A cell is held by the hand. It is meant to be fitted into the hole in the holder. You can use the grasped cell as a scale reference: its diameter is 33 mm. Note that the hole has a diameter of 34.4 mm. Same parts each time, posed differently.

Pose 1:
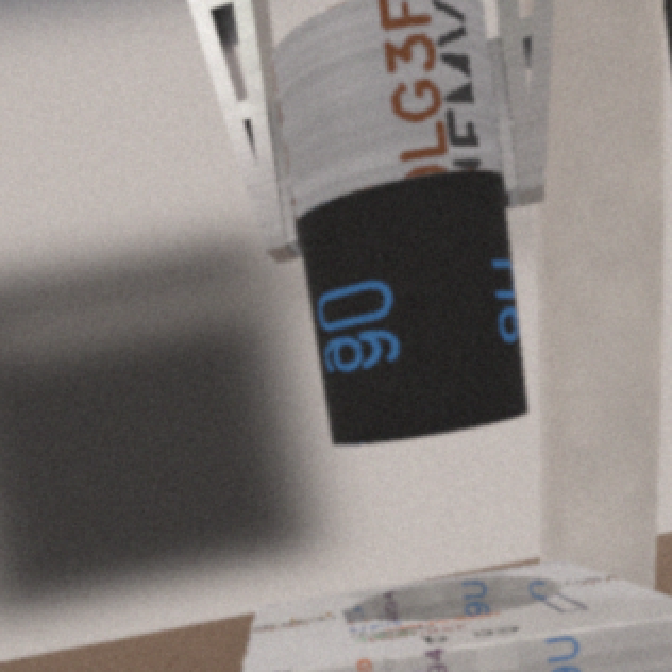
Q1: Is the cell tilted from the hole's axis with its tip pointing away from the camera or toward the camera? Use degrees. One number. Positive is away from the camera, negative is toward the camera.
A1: 5
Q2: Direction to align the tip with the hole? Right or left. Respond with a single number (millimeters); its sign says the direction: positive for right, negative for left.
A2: 0.7
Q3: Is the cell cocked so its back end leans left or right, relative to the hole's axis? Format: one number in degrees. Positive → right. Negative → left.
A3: 0

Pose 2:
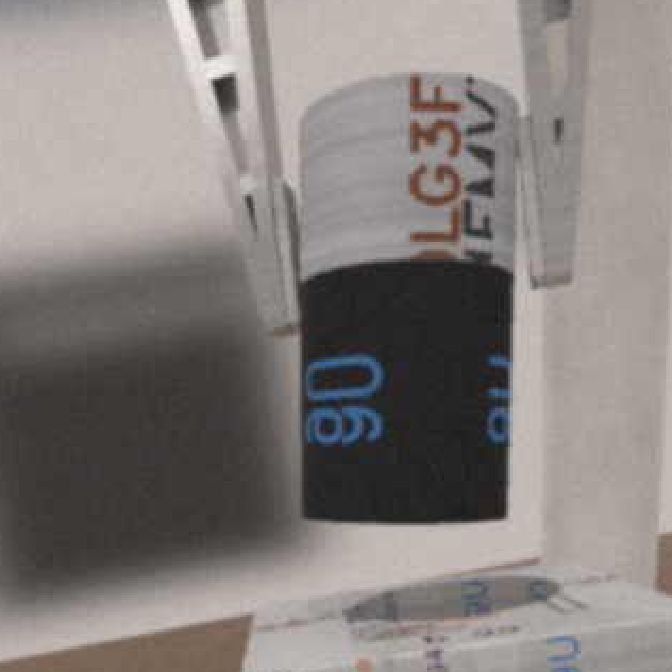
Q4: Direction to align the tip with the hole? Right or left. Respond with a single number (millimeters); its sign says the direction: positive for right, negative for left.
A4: 6.6
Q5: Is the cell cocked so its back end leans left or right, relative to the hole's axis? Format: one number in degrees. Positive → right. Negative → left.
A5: 8

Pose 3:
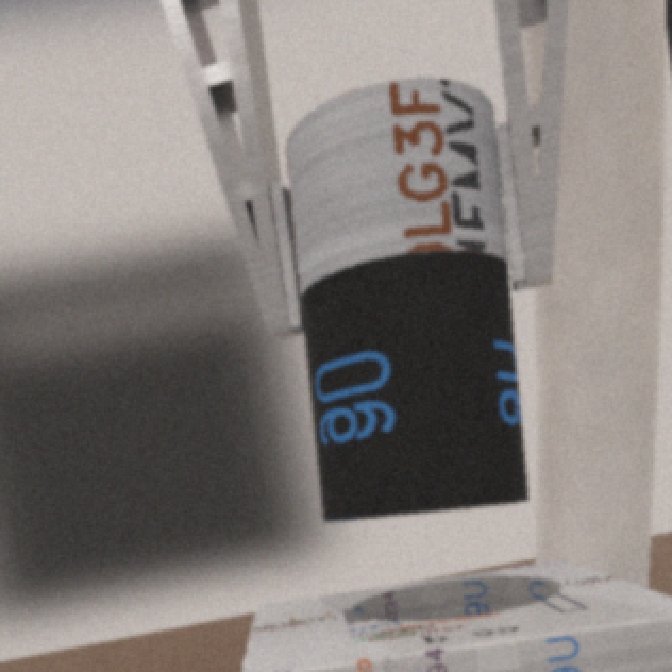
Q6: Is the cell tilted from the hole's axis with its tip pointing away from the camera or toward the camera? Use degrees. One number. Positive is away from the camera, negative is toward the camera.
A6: -5
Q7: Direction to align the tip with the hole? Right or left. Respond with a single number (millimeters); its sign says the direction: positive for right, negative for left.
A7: 3.0
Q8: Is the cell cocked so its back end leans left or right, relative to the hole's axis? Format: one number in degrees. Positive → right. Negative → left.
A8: 2
